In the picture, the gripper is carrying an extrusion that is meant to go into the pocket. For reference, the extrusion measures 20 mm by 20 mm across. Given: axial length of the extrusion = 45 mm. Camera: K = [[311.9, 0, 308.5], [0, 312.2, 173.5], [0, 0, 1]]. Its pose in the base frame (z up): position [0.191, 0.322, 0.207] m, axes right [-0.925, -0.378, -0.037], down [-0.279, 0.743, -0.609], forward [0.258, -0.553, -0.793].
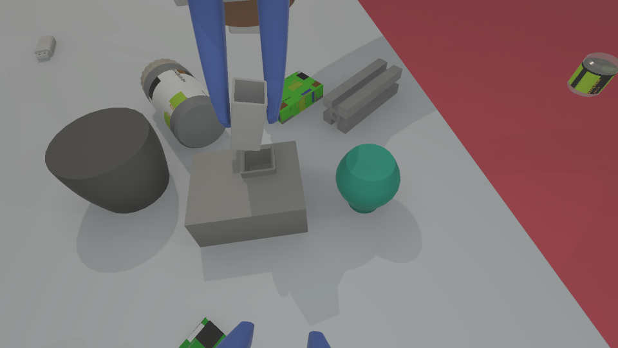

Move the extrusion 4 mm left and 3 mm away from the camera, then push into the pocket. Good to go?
Not yet. That move goes the wrong way. Swing the extrusion's rear end 12 degrees left and 11 degrees away from the camera, pivoting on its leading end. Twist it 2 degrees counterclockwise, as seen from its rear end. Shift the extrusion 4 mm right and 3 mm away from the camera. Then guide it straight in.
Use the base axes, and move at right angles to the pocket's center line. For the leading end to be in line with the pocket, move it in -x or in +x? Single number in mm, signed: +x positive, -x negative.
-1
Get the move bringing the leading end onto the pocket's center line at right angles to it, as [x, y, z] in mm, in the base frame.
[-1.4, -5.1, 0.0]
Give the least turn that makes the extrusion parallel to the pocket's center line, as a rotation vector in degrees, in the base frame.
[1, 16, 0]
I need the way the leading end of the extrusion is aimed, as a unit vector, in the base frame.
[0.28, -0.02, -0.96]
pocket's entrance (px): [257, 158]
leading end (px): [245, 138]
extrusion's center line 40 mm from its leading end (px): [249, 98]
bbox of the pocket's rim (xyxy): [244, 146, 271, 170]
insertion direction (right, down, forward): [0.04, 0.61, 0.79]
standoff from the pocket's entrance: 27 mm
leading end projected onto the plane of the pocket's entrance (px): [252, 162]
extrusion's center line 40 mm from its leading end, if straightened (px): [232, 91]
